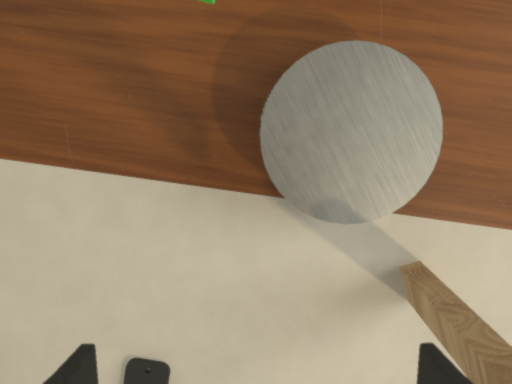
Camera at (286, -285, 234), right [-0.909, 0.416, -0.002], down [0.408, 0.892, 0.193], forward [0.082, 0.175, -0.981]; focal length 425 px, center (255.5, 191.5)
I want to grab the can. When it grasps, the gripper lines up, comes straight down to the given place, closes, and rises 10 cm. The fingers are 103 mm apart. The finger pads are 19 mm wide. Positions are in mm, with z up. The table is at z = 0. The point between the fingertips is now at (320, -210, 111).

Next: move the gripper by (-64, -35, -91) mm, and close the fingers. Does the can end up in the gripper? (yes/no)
yes

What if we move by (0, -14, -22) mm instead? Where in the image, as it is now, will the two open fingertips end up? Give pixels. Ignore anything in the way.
(101, 301) and (381, 300)
